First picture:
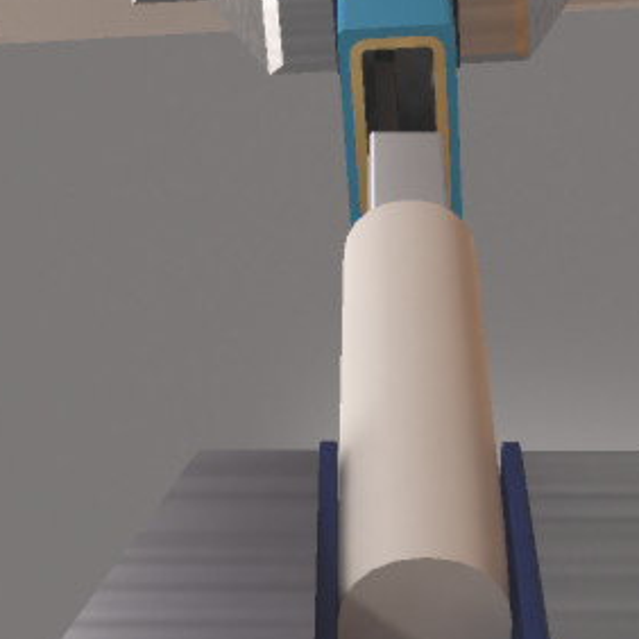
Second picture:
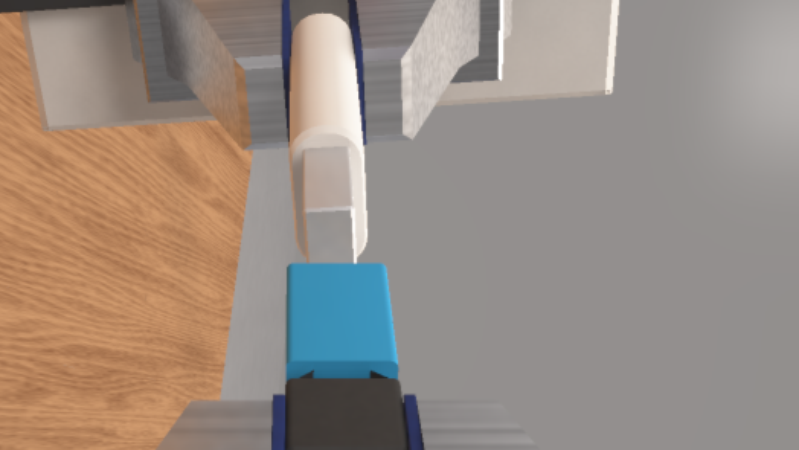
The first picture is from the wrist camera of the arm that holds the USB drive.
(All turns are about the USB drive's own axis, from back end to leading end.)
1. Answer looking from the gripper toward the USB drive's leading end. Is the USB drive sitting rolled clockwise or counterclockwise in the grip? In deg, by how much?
0°
